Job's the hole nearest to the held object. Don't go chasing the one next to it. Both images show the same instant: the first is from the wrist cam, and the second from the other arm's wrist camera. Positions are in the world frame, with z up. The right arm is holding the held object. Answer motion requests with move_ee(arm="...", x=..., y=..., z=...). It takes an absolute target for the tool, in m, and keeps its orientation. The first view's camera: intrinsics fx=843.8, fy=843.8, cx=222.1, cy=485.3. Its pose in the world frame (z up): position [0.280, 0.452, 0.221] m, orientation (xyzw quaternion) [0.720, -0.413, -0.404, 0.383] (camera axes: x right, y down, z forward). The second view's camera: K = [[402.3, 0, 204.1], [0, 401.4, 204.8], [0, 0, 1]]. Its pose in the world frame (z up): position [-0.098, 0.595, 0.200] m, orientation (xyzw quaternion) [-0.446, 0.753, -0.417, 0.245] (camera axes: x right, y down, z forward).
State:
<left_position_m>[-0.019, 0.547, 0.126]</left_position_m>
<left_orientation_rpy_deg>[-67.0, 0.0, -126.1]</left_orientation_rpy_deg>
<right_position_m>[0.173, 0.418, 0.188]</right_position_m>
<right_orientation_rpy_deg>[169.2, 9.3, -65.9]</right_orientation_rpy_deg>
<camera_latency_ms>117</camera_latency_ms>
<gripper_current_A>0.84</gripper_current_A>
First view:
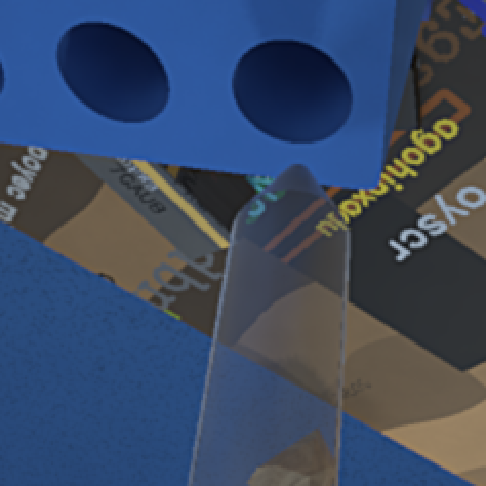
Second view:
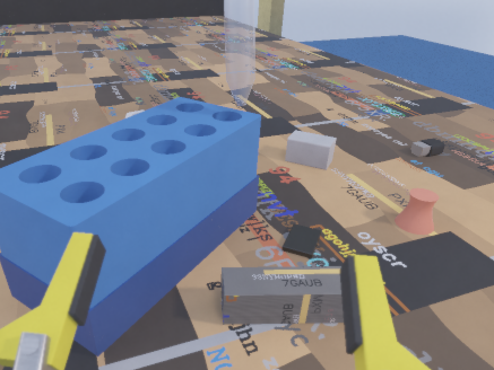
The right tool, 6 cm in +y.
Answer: move_ee(arm="right", x=0.173, y=0.478, z=0.188)

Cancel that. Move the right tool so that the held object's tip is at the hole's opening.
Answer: move_ee(arm="right", x=0.181, y=0.425, z=0.179)
